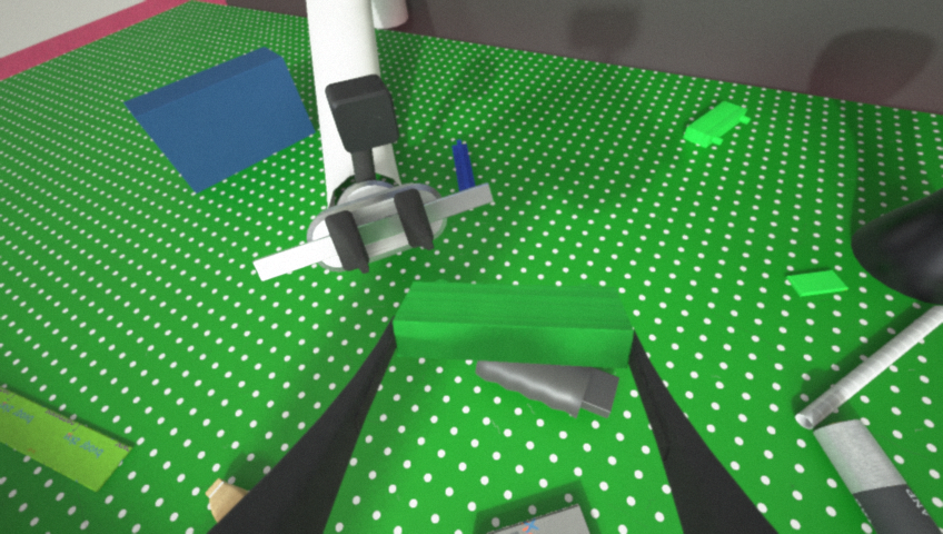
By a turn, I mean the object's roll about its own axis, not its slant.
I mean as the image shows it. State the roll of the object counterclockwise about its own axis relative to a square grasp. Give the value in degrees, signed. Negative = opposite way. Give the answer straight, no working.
1

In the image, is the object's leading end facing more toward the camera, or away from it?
Away

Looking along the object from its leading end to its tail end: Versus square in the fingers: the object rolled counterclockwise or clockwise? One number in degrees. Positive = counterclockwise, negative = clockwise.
-1
